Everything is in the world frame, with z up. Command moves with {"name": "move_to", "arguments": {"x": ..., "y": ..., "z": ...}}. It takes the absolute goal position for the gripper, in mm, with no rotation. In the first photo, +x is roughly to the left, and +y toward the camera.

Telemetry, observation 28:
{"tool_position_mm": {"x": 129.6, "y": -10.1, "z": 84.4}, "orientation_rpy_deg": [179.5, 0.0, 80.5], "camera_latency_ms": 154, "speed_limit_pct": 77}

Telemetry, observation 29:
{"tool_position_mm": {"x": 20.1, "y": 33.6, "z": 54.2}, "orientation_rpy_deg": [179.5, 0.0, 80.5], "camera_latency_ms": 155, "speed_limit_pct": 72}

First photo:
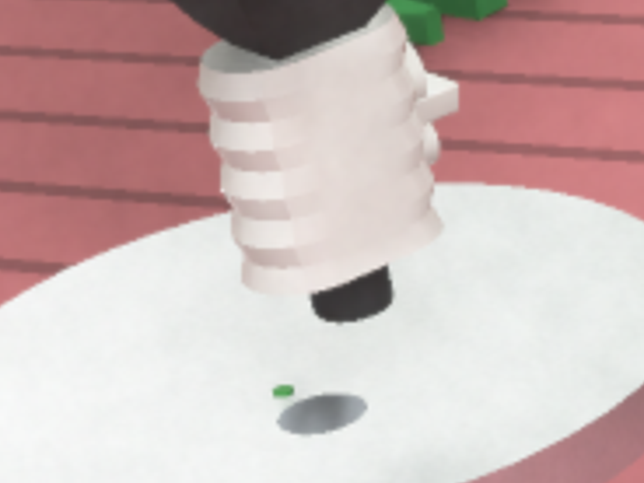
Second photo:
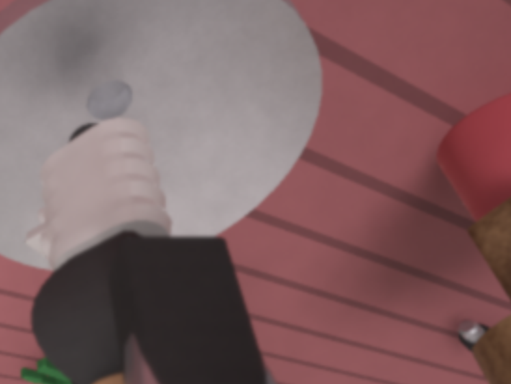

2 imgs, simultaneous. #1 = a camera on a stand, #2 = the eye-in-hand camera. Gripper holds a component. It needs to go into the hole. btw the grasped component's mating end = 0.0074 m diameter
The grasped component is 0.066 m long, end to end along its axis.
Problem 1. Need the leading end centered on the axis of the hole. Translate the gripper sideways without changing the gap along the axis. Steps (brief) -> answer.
Now at {"x": 20.1, "y": 33.6, "z": 54.2}
Move by {"x": 4.9, "y": -0.6, "z": 0.0}
x: 20.1 + 4.9 = 25.0
y: 33.6 - 0.6 = 33.0
z: 54.2 + 0.0 = 54.2
Answer: {"name": "move_to", "arguments": {"x": 25.0, "y": 33.0, "z": 54.2}}
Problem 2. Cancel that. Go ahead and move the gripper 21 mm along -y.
{"name": "move_to", "arguments": {"x": 20.1, "y": 12.6, "z": 54.2}}
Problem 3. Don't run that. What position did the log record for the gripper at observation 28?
{"x": 129.6, "y": -10.1, "z": 84.4}
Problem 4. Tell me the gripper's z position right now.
54.2
